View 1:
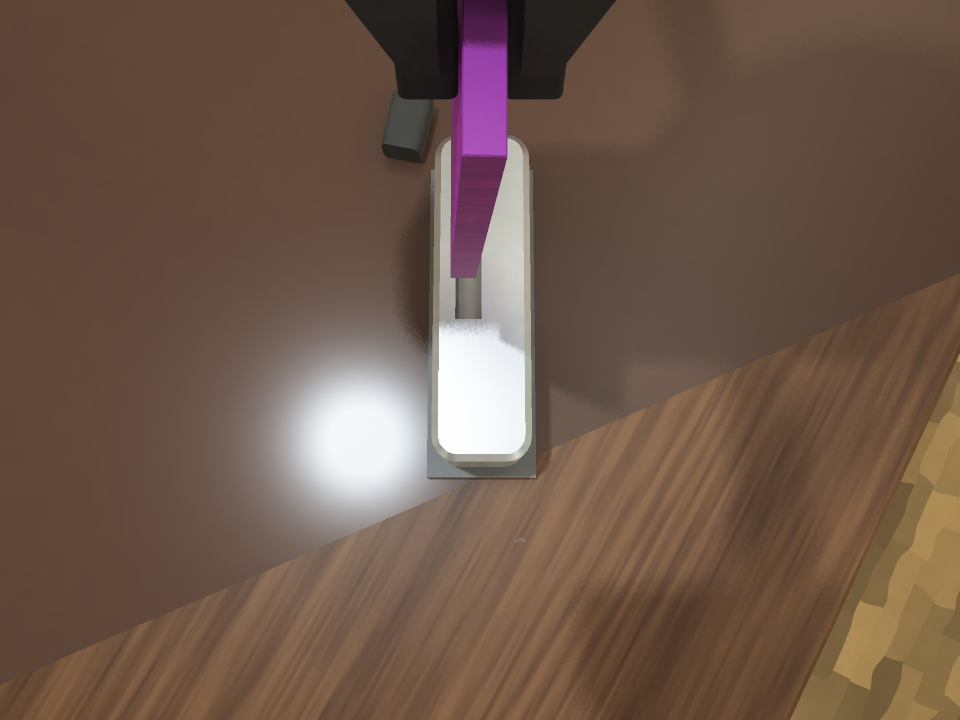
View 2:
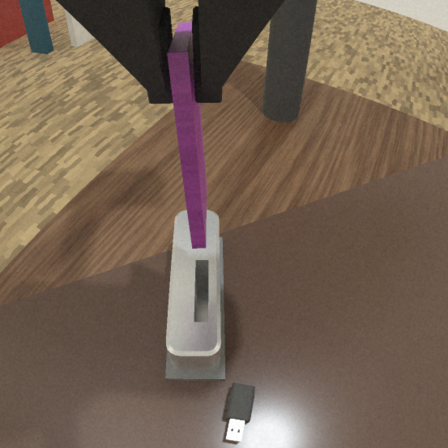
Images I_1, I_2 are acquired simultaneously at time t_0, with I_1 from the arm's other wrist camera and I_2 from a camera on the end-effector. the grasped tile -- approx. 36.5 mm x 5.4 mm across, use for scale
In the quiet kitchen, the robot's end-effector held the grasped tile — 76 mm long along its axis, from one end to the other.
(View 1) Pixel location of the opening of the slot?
[468, 253]

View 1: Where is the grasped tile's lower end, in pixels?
[463, 194]

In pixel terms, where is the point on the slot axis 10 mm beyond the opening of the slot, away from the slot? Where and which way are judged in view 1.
[467, 241]

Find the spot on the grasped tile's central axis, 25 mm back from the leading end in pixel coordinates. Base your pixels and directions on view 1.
[467, 154]

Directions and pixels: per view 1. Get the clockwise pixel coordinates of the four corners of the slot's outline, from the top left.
[456, 189], [481, 189], [481, 319], [455, 319]

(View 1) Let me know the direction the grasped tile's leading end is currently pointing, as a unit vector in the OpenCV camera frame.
[-0.06, 0.08, 0.99]

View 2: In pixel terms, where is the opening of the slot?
[201, 289]

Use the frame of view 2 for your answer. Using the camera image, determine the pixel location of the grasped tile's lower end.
[200, 216]

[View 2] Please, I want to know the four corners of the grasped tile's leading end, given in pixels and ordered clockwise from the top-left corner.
[195, 189], [206, 188], [206, 248], [192, 249]

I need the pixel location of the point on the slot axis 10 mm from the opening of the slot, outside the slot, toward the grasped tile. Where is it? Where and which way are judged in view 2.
[201, 279]

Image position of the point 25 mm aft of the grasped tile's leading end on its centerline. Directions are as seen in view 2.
[195, 168]

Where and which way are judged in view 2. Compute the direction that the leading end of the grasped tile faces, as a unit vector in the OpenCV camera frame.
[0.06, 0.70, 0.71]

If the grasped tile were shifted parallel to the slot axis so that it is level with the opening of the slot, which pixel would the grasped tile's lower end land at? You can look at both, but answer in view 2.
[202, 282]

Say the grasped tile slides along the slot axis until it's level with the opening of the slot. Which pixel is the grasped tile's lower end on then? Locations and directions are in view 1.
[467, 268]

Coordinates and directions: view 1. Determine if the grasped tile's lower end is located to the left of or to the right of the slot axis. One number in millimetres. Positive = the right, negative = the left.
-0.5

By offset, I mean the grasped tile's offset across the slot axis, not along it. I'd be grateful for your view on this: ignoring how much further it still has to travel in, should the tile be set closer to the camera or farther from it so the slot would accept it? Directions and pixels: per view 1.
farther

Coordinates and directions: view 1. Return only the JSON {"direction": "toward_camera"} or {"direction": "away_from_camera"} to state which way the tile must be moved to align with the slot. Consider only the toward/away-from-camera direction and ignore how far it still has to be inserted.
{"direction": "away_from_camera"}

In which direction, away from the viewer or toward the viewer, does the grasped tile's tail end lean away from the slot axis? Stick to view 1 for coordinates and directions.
Toward

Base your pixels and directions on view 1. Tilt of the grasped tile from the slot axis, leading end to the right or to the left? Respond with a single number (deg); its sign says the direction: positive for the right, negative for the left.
-3
